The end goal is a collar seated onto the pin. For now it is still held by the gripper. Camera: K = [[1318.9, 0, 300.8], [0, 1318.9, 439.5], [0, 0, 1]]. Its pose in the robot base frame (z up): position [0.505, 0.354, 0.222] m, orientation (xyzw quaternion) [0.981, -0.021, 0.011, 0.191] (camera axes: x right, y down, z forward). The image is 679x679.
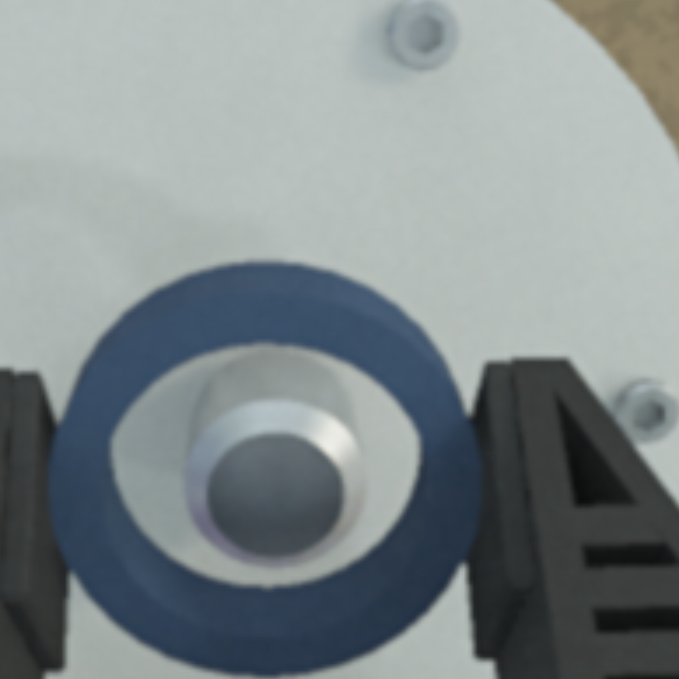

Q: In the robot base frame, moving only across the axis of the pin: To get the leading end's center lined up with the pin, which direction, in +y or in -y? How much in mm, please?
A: -y, 7.9 mm

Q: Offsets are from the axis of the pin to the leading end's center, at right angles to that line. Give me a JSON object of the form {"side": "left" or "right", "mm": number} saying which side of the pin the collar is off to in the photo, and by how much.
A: {"side": "left", "mm": 0.7}

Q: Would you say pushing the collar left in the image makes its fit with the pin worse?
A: Yes

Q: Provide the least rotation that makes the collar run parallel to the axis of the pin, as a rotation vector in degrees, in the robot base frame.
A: [-3, 0, 0]

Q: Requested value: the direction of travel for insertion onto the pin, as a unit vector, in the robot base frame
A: [0.00, 0.00, -1.00]
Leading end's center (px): [266, 453]
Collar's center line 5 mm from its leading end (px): [266, 484]

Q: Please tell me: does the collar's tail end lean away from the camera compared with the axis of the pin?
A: Yes
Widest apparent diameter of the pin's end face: 139 px
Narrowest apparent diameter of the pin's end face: 125 px
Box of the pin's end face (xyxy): [206, 431, 344, 558]

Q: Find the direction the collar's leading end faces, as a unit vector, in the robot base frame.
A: [0.01, 0.05, -1.00]

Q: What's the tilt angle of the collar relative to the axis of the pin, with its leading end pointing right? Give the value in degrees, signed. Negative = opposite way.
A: 0
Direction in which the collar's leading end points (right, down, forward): [-0.02, -0.42, 0.91]
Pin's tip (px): [275, 496]

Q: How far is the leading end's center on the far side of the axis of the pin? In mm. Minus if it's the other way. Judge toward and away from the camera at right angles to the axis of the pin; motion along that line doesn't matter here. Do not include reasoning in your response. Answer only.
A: -7.9

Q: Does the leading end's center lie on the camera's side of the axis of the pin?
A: Yes
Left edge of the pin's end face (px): [206, 497]
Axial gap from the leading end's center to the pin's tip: 9.8 mm
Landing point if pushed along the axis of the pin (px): [265, 407]
